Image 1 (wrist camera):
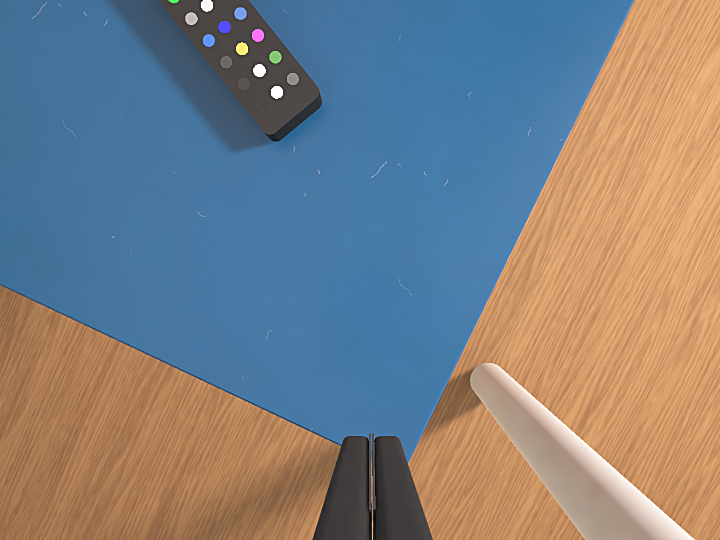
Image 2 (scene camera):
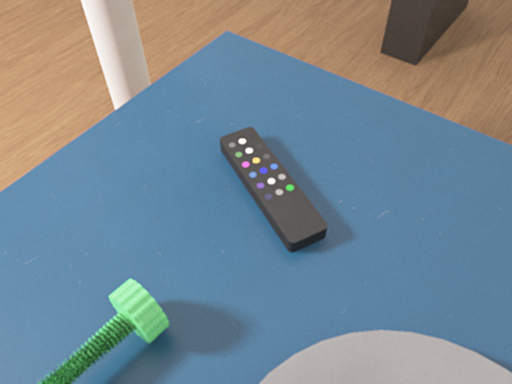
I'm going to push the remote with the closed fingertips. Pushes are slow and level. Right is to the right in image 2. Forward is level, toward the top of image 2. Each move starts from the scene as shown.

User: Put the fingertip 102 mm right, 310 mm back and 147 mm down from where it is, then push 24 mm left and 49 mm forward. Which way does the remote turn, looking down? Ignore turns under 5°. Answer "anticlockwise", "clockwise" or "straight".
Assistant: straight

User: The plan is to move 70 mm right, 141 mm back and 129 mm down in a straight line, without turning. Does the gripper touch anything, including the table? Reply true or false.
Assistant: false

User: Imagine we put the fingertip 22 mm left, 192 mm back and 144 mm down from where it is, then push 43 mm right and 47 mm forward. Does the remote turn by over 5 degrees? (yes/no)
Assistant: yes
